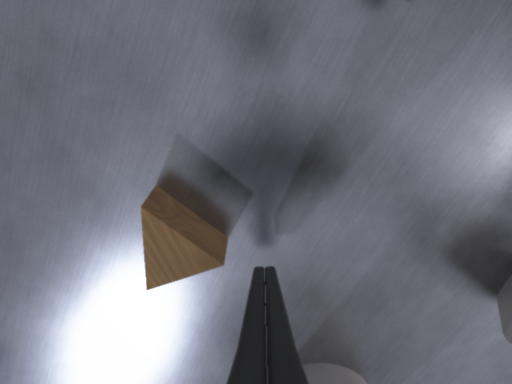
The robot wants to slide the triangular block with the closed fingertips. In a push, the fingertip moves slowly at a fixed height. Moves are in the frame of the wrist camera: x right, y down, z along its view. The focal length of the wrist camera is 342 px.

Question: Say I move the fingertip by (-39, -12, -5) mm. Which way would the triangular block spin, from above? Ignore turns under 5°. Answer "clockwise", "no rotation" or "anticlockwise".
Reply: anticlockwise

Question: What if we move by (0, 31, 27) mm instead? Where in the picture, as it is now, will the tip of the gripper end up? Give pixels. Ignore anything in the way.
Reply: (263, 316)

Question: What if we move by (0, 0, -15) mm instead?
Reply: (265, 282)

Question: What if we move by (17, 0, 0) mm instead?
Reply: (297, 275)
